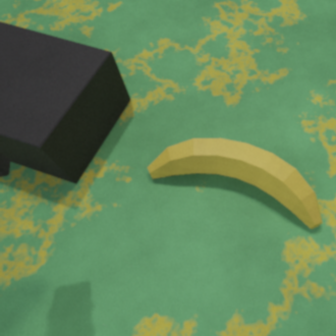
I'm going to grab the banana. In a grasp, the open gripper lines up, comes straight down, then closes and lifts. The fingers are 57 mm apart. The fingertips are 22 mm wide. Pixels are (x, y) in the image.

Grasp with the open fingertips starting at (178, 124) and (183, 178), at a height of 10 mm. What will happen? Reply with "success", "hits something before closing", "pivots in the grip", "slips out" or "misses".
success
